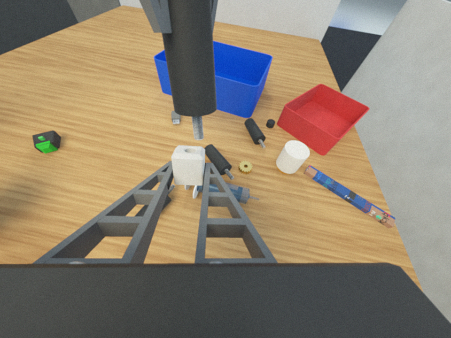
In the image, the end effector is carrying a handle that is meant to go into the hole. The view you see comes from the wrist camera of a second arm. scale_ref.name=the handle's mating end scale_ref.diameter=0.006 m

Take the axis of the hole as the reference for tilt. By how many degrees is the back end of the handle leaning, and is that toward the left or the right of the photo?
5.3°, toward the left.
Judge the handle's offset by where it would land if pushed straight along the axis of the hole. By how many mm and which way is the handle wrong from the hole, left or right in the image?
5 mm right
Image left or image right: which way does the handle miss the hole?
Image right
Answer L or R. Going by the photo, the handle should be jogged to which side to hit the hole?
L
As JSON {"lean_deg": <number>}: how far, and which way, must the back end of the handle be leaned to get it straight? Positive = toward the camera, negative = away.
{"lean_deg": -6.5}
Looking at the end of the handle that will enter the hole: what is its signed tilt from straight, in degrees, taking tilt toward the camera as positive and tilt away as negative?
-6.5°
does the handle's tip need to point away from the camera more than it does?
no
